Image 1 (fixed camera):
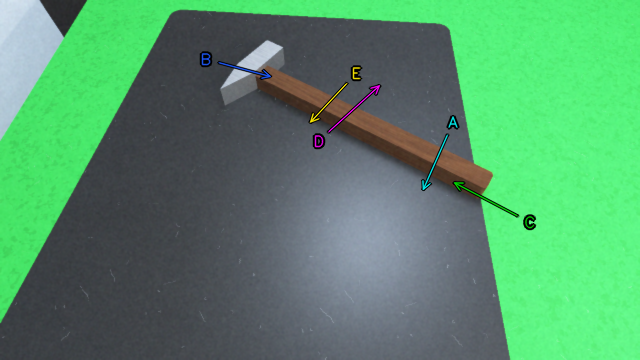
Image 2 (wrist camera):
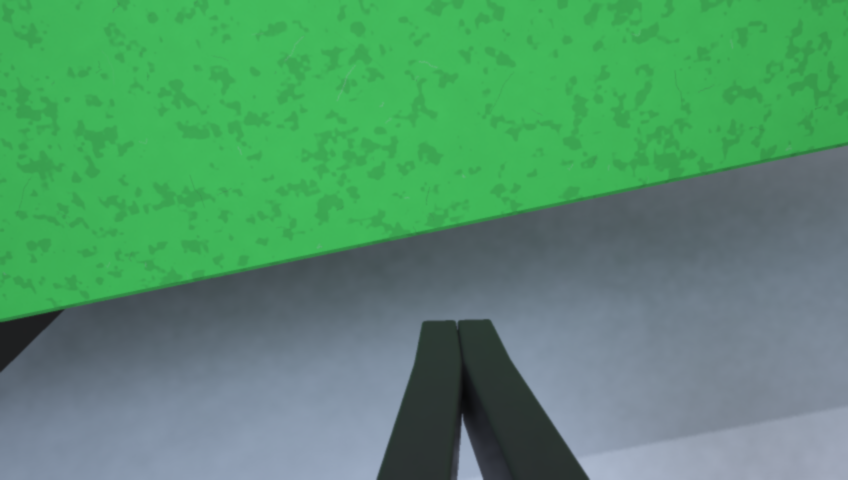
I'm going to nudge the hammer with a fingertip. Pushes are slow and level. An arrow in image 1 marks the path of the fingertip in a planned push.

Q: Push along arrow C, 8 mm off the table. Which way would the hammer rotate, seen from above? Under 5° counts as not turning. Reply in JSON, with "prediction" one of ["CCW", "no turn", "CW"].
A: {"prediction": "no turn"}

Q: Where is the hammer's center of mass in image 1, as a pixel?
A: (271, 77)
